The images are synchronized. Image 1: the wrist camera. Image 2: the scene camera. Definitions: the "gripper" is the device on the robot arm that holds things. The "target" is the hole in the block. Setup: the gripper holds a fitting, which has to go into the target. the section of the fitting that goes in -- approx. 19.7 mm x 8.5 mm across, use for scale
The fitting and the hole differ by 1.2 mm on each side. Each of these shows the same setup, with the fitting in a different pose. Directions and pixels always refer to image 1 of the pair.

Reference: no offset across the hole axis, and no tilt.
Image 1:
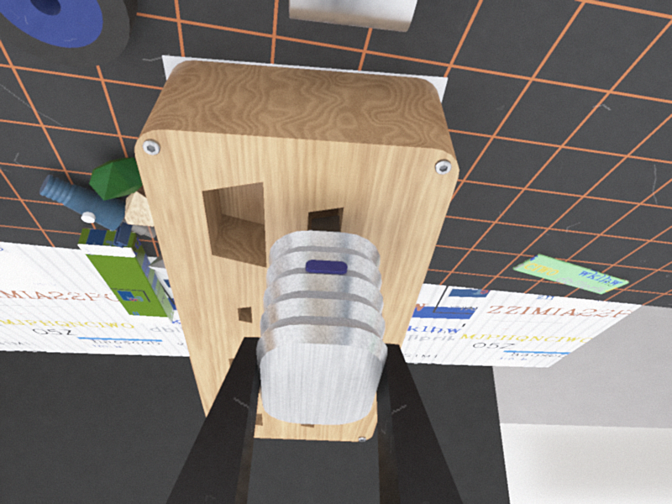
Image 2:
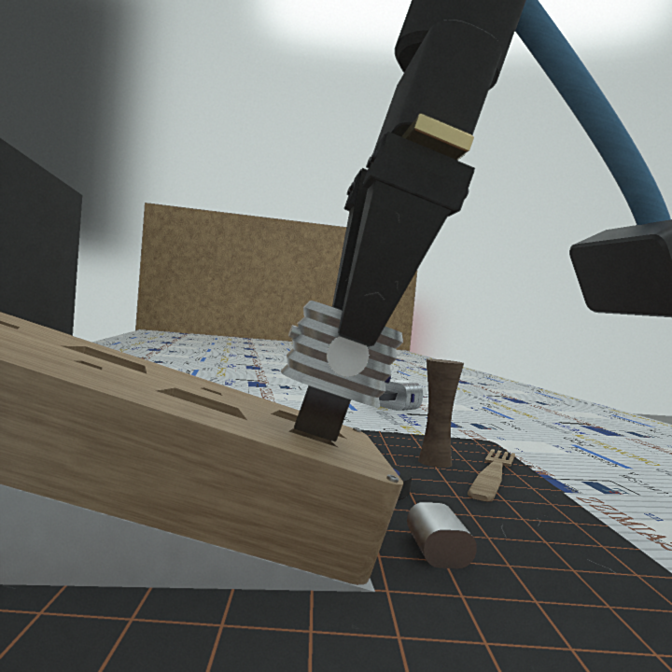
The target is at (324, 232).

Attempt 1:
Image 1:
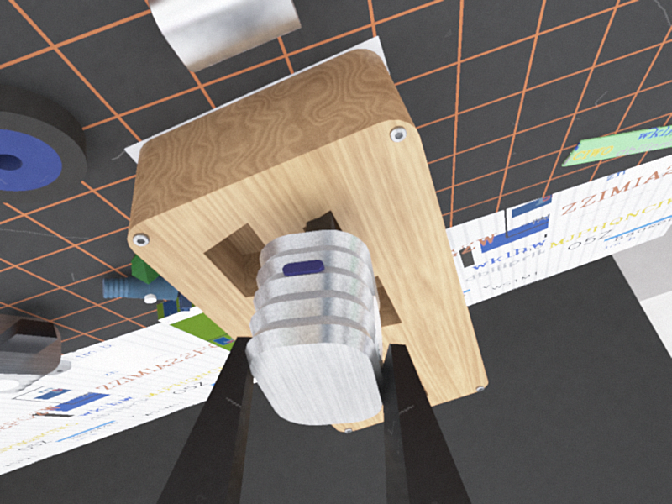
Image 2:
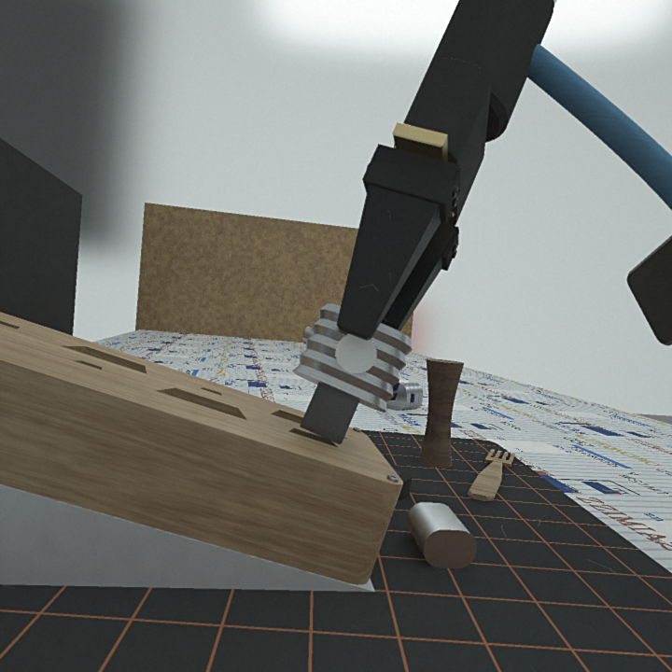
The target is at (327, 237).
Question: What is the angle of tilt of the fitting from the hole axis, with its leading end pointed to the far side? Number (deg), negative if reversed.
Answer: +4
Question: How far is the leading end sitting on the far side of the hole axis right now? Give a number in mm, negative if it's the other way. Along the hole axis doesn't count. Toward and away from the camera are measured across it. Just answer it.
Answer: -2.9
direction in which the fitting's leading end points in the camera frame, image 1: [0.01, -0.73, 0.68]

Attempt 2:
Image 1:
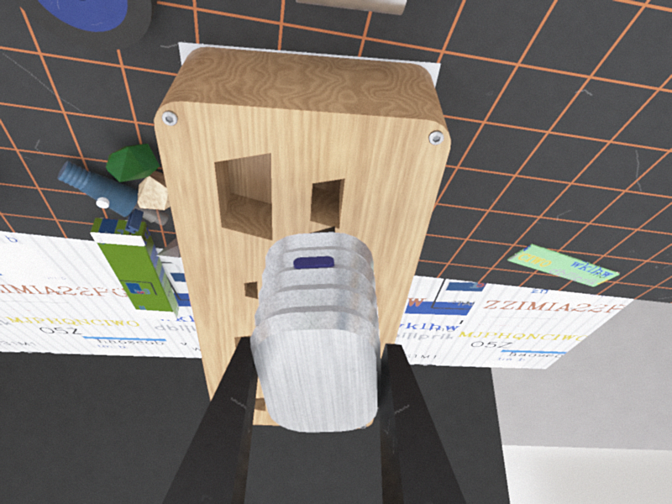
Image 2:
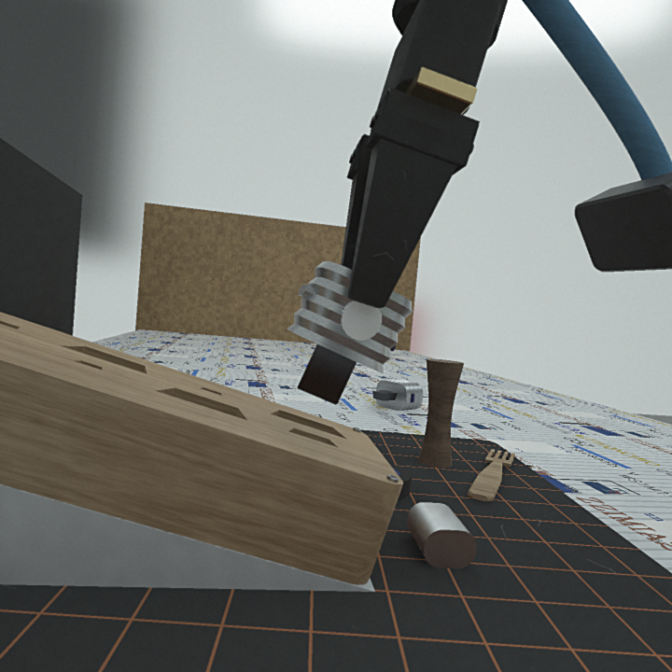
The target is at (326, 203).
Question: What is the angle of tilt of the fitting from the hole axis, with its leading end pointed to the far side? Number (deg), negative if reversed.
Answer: +5
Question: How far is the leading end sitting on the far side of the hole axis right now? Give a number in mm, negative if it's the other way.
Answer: +5.3
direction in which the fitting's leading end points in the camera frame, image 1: [0.01, -0.63, 0.78]

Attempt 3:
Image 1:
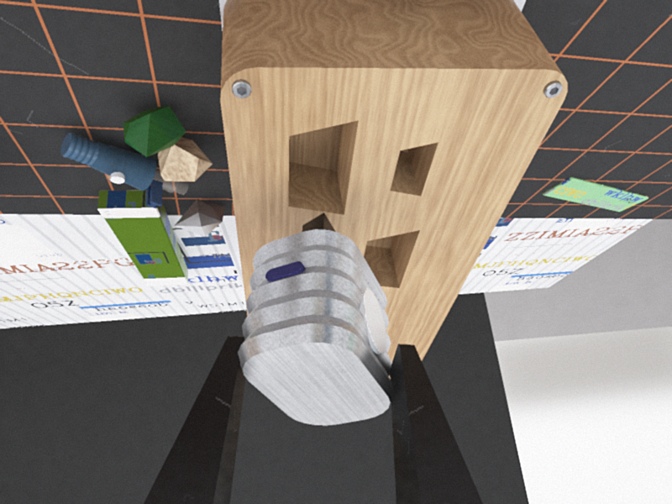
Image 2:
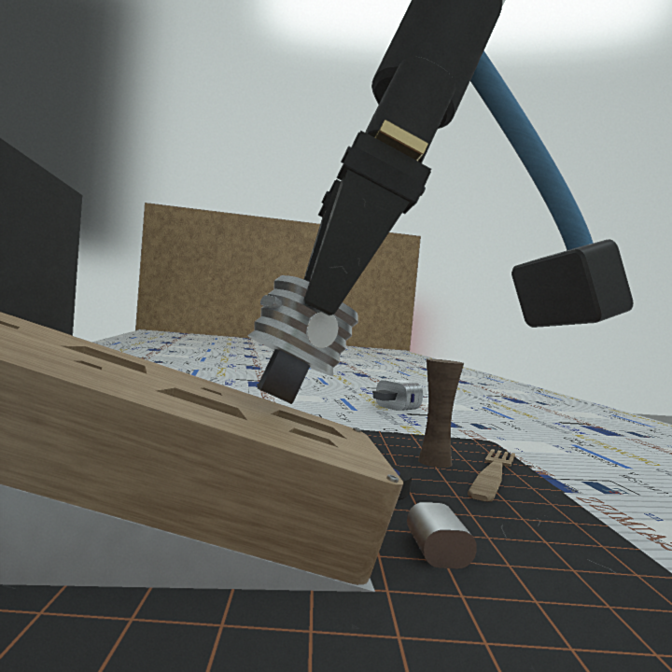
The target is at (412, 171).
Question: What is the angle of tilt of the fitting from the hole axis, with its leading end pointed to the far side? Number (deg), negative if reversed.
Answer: +8
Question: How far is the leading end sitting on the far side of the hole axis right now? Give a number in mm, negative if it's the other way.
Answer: +12.8
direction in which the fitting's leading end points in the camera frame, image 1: [0.01, -0.73, 0.68]

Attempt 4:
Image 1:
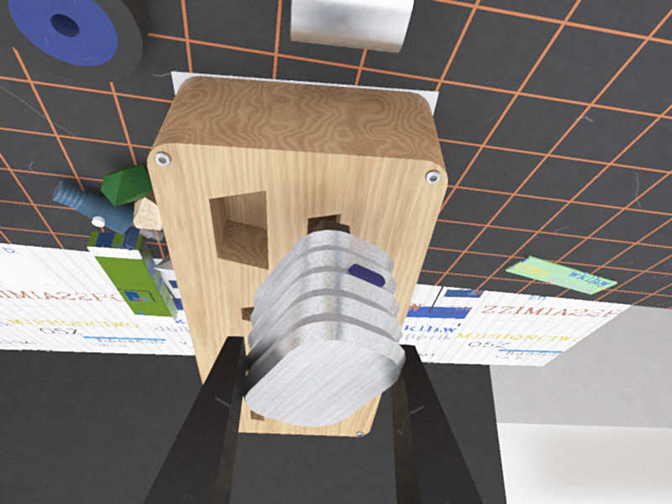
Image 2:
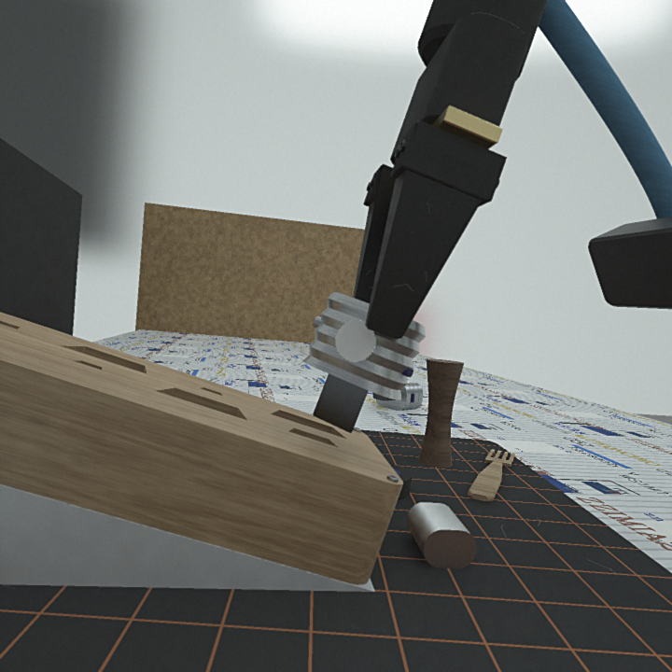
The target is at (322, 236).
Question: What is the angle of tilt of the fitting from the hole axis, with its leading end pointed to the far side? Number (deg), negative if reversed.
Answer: +2
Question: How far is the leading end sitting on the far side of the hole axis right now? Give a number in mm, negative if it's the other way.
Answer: -7.5
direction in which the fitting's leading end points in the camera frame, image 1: [-0.01, -0.71, 0.70]

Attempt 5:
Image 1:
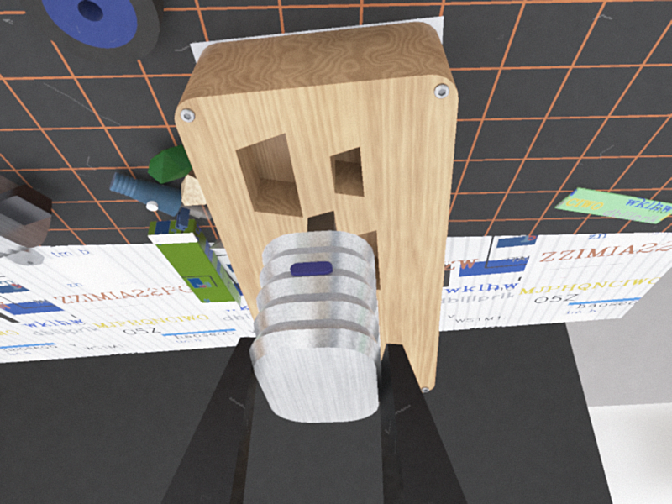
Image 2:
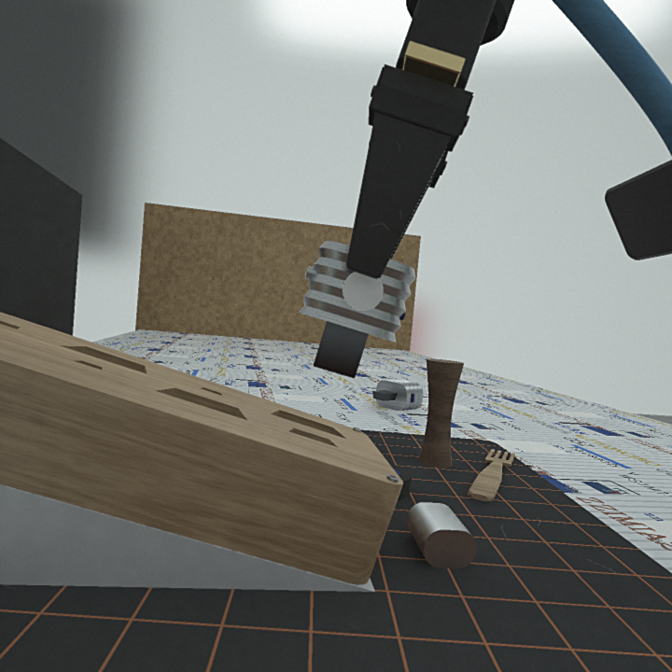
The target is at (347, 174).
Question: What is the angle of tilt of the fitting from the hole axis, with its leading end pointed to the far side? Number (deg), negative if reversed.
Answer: -2
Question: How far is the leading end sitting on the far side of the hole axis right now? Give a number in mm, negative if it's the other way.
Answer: +0.9
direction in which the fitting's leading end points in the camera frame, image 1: [0.00, -0.76, 0.65]
